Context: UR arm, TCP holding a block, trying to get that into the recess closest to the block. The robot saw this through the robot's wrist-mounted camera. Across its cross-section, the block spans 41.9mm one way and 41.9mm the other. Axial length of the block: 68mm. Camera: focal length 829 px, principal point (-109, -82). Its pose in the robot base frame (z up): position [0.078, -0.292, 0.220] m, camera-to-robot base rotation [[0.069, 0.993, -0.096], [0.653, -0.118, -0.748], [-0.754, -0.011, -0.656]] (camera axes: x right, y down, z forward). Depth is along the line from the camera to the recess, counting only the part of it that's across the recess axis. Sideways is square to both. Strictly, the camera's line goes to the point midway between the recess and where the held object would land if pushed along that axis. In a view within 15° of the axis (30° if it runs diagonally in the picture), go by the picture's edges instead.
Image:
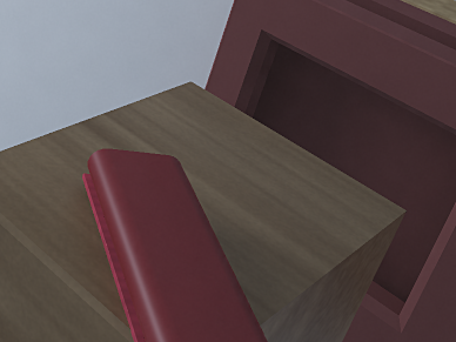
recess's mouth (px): (328, 175)
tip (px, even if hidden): (253, 228)
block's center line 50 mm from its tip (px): (93, 328)
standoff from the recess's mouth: 3.46 cm
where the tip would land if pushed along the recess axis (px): (335, 171)
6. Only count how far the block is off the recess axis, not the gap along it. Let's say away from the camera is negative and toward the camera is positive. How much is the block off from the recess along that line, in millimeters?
+2.0 mm
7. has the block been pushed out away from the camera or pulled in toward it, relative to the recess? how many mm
pulled in toward the camera, 2.0 mm
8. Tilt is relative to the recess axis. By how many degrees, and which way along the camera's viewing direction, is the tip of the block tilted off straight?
4° away from the camera
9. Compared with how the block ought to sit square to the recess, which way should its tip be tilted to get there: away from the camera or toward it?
Toward it
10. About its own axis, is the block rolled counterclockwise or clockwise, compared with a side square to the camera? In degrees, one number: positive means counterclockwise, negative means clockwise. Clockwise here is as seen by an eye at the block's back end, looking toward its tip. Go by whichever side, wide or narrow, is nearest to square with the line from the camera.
26
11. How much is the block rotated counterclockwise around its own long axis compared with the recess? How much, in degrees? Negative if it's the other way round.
0
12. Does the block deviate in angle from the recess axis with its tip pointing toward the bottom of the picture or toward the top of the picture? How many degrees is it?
down, 1 degree
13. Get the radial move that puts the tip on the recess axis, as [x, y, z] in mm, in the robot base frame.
[1.0, -1.7, -0.3]
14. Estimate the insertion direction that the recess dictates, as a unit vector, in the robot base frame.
[-0.14, 0.08, -0.99]
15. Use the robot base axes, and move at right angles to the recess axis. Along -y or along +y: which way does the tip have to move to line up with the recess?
-y
